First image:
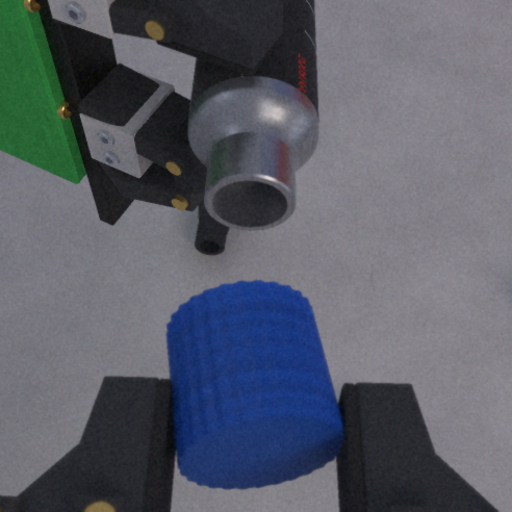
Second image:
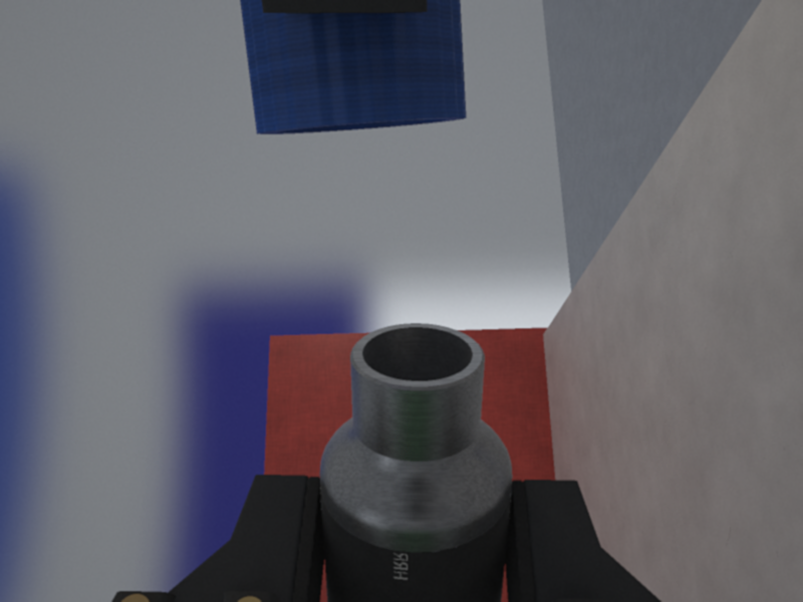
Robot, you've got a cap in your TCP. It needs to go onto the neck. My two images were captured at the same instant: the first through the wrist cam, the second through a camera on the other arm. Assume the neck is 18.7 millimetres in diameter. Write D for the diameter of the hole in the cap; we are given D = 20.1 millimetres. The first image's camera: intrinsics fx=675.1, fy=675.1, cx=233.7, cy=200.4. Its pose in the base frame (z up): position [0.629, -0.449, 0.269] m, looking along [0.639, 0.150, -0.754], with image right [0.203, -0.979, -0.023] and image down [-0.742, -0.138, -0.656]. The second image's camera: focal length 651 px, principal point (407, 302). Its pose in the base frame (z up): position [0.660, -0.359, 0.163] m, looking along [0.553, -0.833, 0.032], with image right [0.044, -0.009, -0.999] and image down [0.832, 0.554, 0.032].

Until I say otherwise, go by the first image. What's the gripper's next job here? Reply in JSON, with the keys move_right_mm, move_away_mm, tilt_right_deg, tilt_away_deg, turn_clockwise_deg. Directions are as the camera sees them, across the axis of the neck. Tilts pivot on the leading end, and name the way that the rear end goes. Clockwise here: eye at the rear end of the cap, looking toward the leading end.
{"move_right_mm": 0.7, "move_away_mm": 6.9, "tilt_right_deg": -11, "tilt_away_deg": 5, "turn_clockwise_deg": 0}

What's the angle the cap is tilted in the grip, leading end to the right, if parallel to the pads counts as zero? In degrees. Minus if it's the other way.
-10

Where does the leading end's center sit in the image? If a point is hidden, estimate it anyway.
(240, 325)

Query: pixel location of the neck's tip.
(249, 204)

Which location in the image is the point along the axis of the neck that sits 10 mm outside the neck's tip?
(247, 245)

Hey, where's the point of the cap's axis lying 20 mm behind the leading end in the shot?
(260, 440)

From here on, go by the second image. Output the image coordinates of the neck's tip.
(417, 352)

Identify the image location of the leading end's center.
(362, 126)

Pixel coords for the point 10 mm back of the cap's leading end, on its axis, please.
(354, 37)

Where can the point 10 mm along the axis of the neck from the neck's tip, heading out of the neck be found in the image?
(418, 286)

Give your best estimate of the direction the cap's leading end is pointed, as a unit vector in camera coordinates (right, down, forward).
[0.07, 0.97, 0.23]

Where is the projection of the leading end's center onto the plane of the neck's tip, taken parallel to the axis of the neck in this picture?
(367, 353)

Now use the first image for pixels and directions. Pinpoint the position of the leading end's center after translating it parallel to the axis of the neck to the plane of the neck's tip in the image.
(247, 183)

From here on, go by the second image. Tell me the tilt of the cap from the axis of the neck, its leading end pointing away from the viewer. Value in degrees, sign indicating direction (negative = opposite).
-11

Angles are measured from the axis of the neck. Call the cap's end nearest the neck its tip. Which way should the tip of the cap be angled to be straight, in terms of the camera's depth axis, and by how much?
Away from the camera, 11°
